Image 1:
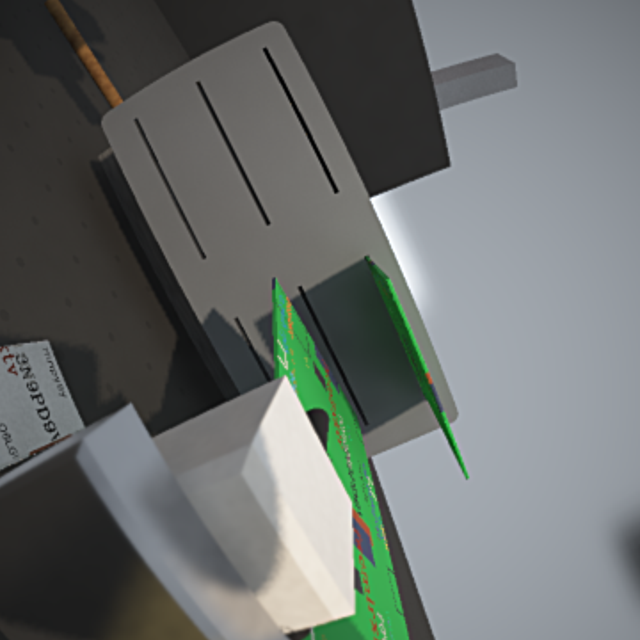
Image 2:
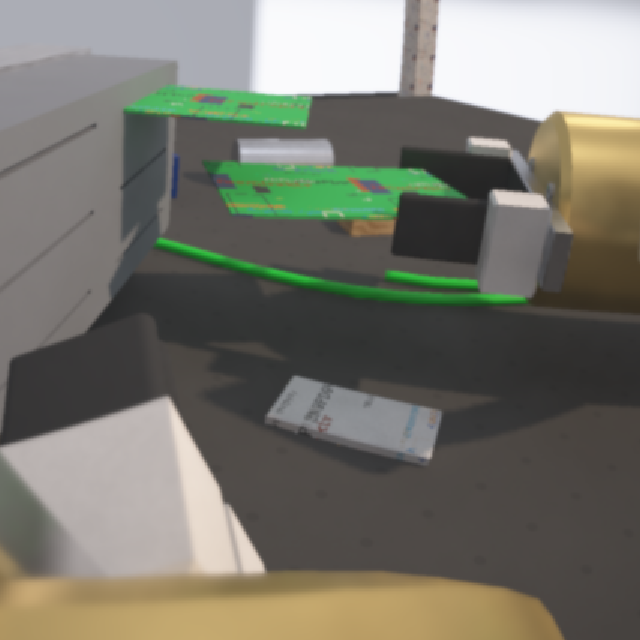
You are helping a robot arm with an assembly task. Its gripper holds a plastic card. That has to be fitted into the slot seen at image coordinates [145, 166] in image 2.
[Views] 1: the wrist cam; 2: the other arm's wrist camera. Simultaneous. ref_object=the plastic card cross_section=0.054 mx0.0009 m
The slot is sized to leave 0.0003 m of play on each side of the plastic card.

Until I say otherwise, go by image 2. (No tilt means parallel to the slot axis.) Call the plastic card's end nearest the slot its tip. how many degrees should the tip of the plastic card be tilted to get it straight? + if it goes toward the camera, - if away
-20°
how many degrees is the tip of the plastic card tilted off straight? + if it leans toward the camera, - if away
+20°
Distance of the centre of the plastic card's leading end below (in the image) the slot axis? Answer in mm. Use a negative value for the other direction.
3.1
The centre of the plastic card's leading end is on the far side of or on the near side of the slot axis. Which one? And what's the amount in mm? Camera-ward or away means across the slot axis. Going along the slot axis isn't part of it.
10.1 mm to the near side
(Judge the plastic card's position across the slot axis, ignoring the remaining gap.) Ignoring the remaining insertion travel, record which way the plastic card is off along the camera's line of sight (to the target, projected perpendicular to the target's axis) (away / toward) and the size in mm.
Toward, 10.1 mm
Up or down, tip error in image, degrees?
Down 4°
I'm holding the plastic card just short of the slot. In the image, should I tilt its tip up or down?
Up
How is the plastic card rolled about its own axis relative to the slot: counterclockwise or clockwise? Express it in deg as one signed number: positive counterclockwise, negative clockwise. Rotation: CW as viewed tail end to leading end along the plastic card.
0
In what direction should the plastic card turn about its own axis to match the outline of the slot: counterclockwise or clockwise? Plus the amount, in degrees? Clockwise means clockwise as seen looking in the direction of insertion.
0°
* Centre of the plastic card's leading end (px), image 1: [319, 355]
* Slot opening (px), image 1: [335, 359]
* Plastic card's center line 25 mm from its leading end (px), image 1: [330, 419]
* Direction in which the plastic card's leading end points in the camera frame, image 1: [-0.14, -0.66, 0.74]
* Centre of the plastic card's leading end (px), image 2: [214, 185]
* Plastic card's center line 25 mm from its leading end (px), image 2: [292, 188]
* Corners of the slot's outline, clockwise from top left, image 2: [120, 186], [165, 147], [165, 151], [120, 191]
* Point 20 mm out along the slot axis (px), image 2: [204, 173]
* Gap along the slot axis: 25.4 mm
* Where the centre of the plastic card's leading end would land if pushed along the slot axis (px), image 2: [136, 175]
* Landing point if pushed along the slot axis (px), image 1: [321, 332]
